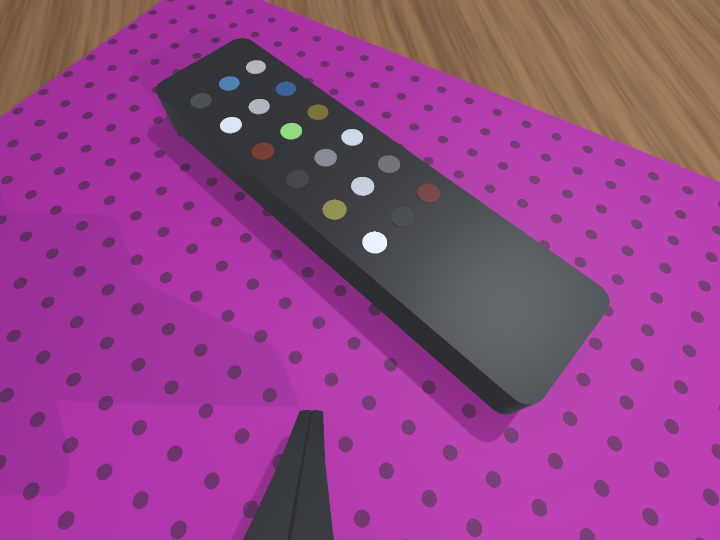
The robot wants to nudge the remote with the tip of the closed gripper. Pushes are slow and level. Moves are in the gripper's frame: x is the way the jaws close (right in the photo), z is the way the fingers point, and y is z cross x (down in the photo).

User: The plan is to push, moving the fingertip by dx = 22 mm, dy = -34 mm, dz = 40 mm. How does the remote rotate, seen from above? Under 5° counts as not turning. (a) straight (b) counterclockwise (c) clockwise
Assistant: b

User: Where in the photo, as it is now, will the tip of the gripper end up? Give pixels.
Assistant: (397, 241)

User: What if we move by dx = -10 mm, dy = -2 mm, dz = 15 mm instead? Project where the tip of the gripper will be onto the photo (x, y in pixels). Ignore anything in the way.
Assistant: (283, 376)
